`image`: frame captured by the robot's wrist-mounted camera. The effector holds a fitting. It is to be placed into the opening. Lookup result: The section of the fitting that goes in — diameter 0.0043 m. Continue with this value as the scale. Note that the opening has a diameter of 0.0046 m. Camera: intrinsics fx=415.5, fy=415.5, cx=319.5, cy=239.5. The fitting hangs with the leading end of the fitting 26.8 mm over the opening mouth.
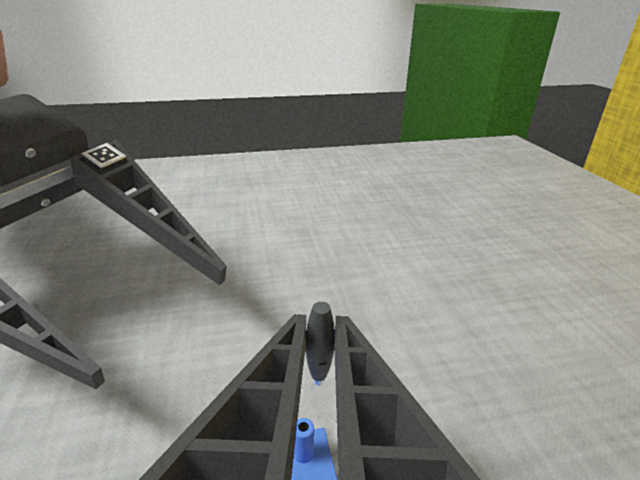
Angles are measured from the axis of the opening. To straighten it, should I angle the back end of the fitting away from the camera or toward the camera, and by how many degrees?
Away from the camera, 2.2 degrees
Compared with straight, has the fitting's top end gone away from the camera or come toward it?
Toward
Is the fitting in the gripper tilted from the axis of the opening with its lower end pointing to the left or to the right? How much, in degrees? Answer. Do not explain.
left, 0.9 deg
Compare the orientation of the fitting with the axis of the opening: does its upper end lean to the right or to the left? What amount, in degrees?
right, 0.9 deg
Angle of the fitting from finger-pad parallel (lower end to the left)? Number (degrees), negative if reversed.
0.0
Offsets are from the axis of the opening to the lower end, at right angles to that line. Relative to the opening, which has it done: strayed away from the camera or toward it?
toward
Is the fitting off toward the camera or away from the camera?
toward the camera
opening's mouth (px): (303, 426)
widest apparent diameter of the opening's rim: 11 px
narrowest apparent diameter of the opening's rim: 10 px
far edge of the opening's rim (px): (303, 421)
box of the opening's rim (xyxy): [297, 421, 309, 431]
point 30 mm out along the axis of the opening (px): (302, 375)
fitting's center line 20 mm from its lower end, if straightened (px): (319, 343)
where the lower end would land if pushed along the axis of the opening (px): (318, 428)
